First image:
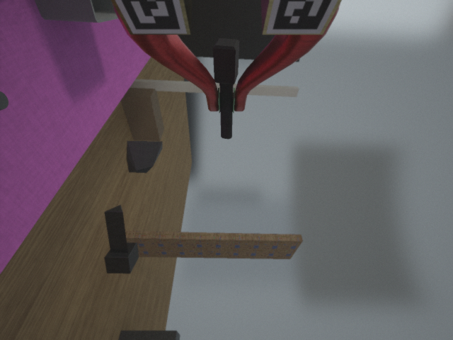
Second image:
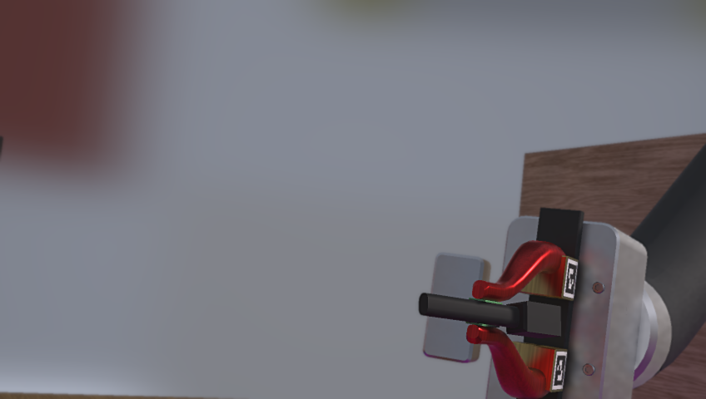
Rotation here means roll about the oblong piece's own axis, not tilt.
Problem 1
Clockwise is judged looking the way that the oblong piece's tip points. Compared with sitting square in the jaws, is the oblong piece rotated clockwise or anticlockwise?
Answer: Clockwise

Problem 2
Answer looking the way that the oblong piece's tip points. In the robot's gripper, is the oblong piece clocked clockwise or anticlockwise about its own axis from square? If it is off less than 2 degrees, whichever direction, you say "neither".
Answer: Clockwise

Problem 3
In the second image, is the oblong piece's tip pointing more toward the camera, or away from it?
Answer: Toward

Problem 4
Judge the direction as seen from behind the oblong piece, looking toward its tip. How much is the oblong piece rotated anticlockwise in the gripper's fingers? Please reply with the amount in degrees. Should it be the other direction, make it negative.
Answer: -12
